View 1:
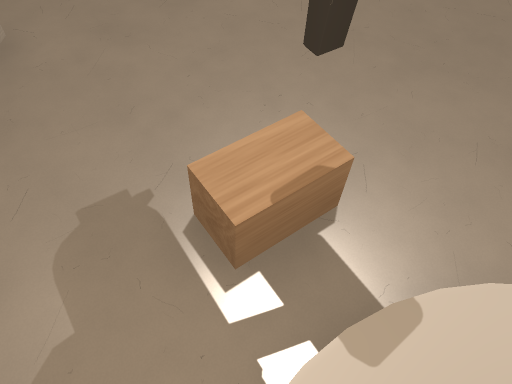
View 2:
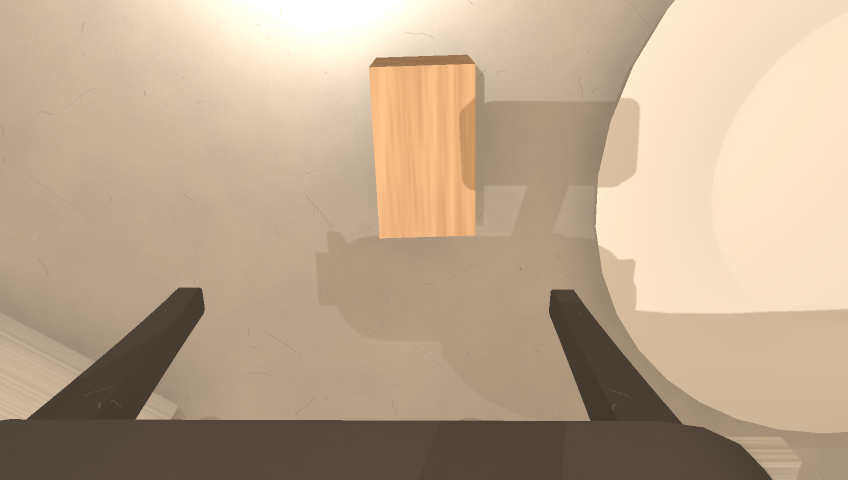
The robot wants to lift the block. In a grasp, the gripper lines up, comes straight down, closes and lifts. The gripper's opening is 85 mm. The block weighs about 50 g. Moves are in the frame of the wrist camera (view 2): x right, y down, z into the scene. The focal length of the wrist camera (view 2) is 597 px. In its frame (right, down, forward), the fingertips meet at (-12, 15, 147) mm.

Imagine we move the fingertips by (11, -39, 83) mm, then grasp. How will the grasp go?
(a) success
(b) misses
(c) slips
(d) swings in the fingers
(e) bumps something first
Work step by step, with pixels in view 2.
Open fingertips: (311, 175) and (532, 176)
Their height above the table: 25 mm
Way in: clear.
The fingers overlap it by 12 mm from their tips.
Width at the pads: 35 mm
Once gripped, the pads press on it head-on.
Weight: about 50 g
Center of mass: (424, 144), 11 mm horizontally from the middle of where it's gripped
The pads can hold that.
Answer: a
